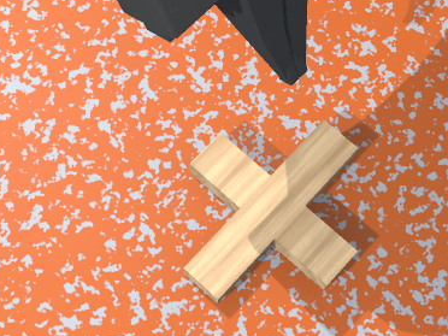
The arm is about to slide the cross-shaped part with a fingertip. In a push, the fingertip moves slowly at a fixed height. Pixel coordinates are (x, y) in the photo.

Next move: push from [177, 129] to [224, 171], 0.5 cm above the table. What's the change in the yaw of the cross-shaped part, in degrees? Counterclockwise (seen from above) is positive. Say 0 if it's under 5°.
0
